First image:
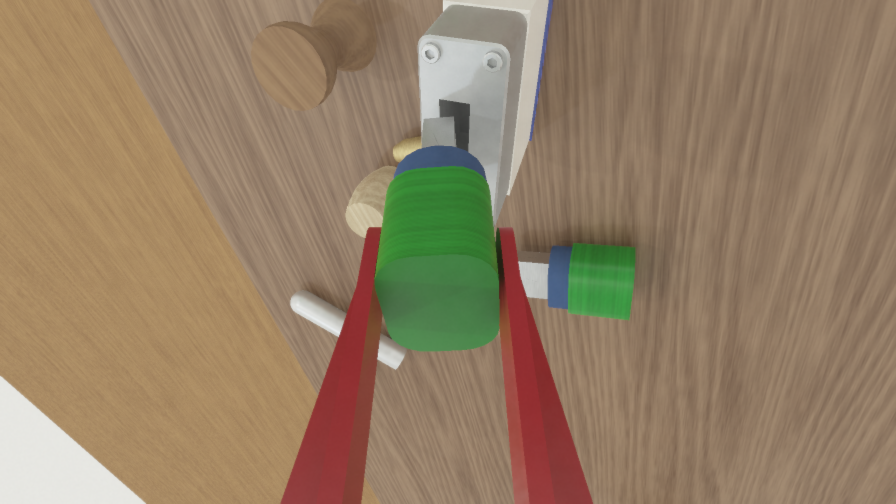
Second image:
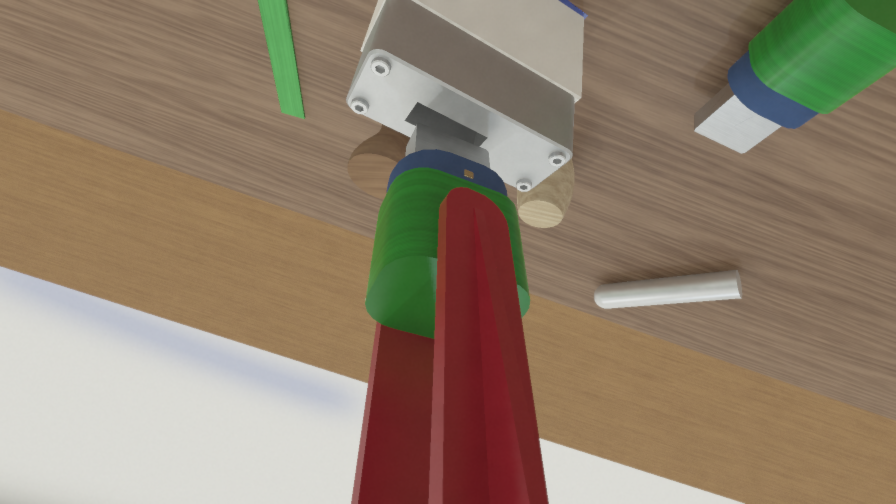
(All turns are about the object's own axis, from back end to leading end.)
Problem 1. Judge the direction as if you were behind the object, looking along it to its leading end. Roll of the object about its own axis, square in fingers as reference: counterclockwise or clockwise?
Counterclockwise
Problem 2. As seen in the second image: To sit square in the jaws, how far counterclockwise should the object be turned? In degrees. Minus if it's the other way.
-5
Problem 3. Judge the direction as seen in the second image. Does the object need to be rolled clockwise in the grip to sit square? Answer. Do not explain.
Yes
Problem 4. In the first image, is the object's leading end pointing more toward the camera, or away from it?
Away
